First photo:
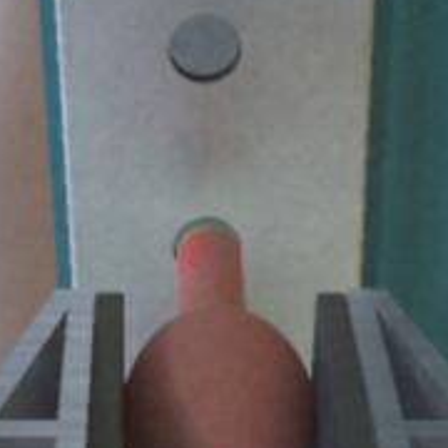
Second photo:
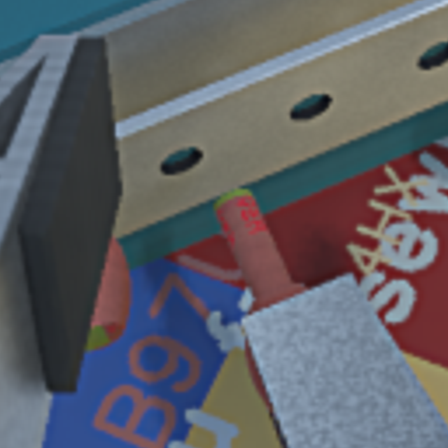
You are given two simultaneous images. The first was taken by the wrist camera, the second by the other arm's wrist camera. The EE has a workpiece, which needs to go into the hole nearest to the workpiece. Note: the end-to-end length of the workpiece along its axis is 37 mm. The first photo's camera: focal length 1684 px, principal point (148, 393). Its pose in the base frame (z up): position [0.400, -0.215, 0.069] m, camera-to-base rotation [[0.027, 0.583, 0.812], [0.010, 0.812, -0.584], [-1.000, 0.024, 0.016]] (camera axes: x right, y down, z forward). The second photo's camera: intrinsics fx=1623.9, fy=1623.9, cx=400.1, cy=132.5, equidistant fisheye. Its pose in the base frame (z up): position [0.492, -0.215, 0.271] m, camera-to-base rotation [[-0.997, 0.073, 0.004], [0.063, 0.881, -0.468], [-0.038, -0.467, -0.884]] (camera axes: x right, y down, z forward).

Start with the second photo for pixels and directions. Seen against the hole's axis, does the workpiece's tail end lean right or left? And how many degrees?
0°
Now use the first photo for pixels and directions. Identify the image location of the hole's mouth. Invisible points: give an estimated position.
(207, 247)
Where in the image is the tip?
(208, 251)
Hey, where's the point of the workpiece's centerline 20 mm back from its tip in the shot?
(216, 370)
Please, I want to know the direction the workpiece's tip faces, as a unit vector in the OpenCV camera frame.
[0.00, -0.55, 0.83]
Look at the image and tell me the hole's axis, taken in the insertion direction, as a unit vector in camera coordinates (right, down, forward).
[0.00, -0.55, 0.83]
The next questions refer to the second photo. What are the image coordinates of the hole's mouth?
(181, 161)
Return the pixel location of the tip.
(232, 200)
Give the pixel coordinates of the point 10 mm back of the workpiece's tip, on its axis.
(258, 259)
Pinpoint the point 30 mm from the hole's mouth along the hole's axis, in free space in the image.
(259, 339)
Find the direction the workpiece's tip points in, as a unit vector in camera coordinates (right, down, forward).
[-0.41, -0.80, 0.44]
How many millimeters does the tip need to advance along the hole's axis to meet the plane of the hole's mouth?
8.9 mm
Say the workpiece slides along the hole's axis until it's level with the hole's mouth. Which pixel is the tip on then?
(209, 149)
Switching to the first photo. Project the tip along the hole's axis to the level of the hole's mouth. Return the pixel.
(206, 206)
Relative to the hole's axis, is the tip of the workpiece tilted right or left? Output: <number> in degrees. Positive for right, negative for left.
0
